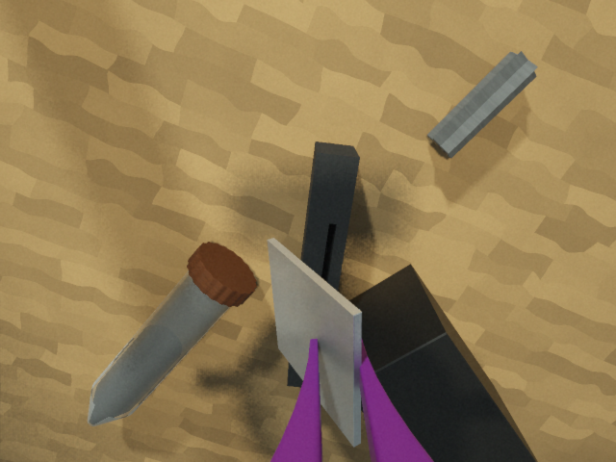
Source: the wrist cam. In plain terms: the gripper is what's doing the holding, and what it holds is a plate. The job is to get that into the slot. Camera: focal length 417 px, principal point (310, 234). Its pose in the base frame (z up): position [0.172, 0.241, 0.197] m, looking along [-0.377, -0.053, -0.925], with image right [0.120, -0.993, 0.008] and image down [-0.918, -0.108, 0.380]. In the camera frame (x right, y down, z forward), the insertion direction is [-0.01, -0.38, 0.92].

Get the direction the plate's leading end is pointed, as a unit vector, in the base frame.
[-0.03, 0.49, -0.87]

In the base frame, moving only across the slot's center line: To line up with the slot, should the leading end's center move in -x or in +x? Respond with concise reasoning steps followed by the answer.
Move right ≈ 20.9 mm, along [0.09, -1.00, 0.00]
Move away from the camera ≈ 2.9 mm, along [-1.00, -0.09, 0.00]
x: 20.9 × 0.09 + 2.9 × -1.0 = -1.0 mm
=> -x

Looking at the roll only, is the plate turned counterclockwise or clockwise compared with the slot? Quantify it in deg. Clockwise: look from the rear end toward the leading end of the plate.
counterclockwise, 10°

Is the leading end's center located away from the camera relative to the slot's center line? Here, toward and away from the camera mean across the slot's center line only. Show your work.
Leading end at (276, 296), slot at (324, 276)
Gap along the axis ≈ 23.0 mm
Pushed straight in, it lands at (279, 270)
Its miss has a component of 5.7 px toward the camera
Scale that way ≈ 1.94 px/mm
Offset = 5.7 / 1.94 = 2.9 mm
=> no

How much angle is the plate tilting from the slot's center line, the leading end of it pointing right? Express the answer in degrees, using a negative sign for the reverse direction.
-29

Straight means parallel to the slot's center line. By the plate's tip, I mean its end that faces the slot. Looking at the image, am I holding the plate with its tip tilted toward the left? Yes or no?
Yes

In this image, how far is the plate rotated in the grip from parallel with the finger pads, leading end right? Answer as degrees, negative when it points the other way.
-29

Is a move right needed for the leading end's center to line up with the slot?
yes

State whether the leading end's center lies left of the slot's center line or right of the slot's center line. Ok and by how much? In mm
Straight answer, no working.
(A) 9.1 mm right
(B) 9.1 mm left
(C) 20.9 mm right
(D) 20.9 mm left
D

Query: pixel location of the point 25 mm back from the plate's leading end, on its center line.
(305, 328)

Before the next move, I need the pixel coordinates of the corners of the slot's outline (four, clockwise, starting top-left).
(329, 223), (336, 224), (321, 325), (314, 324)

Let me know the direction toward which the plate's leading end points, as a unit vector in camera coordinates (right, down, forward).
[-0.50, -0.35, 0.79]

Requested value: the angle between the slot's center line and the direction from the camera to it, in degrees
28°

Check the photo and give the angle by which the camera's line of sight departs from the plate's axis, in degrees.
39°

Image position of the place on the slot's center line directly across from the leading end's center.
(327, 303)
